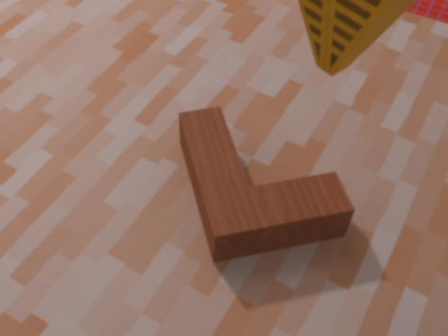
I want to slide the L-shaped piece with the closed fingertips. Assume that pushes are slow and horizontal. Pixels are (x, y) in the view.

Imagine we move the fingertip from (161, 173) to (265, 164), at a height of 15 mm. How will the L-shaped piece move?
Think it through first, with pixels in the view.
In the view, it goes mostly right.
The center of mass is at (244, 190).
The push's line passes above the center of mass.
Pushing right, above the center of mass, turns it clockwise.
Answer: It slides, and turns clockwise by about 35° (seen from above).
